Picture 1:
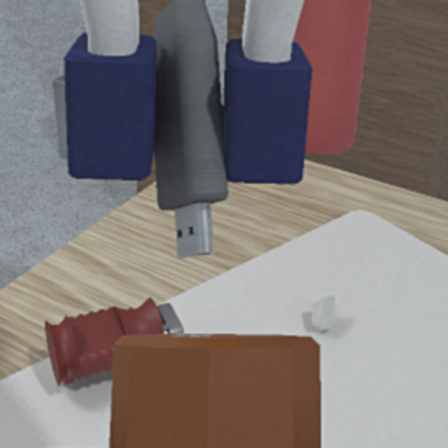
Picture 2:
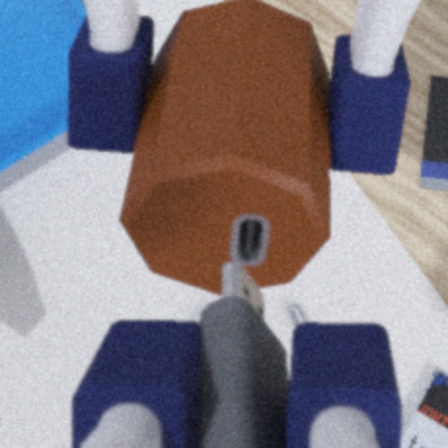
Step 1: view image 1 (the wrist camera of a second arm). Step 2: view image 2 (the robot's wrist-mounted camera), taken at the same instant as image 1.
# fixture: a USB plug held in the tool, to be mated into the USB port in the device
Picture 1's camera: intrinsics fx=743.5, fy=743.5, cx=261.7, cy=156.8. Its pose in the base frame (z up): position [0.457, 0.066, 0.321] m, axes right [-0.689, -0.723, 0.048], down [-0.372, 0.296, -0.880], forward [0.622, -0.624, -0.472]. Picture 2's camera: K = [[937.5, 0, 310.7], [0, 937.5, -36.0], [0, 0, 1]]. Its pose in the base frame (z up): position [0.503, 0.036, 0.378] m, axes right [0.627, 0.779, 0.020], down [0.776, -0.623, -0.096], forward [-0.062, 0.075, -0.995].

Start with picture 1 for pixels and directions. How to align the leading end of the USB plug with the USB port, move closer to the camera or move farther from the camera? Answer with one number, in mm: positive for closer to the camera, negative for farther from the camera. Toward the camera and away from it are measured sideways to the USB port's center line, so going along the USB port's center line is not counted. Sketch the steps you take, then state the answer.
Picture 1: tip at (195, 256), USB port at (193, 335)
Picture 2: tip at (243, 281), USB port at (249, 240)
Let g be the gap along the axis, d the offset away from picture 1's camera, and s the offset to the right in picture 1
s ≈ 0.0 mm
In picture 1 it looks 10.3 mm out along the axis: 1.0 g + 0.02 d = 10.3
In picture 2 it looks 4.7 mm out along the axis: 0.78 g + 0.62 d + 0.04 s = 4.7
Solving: g = 10.4 mm, d = -5.5 mm
=> -5.5
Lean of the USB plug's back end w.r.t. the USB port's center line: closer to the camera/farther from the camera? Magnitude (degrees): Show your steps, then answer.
If it were straight, the USB plug would be seen about 95° from end-on
It's seen about 92° from end-on
Its back end leans 95 - 92 = 3° closer to the camera, so its tip points farther from the camera
=> 3° closer
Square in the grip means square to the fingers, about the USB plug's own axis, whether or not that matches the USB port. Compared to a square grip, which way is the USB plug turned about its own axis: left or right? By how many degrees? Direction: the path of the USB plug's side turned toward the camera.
25° right
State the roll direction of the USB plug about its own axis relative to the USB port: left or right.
right
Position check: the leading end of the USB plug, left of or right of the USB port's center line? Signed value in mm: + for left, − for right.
0.0
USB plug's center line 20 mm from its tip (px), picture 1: (186, 111)
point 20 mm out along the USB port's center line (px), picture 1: (196, 193)
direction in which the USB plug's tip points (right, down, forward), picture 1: [0.08, 0.98, -0.16]
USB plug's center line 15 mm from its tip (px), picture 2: (246, 396)
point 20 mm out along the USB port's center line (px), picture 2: (239, 381)
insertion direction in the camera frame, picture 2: [0.01, -0.57, 0.82]
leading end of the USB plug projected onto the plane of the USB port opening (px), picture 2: (248, 212)
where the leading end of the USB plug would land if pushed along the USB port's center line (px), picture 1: (193, 336)
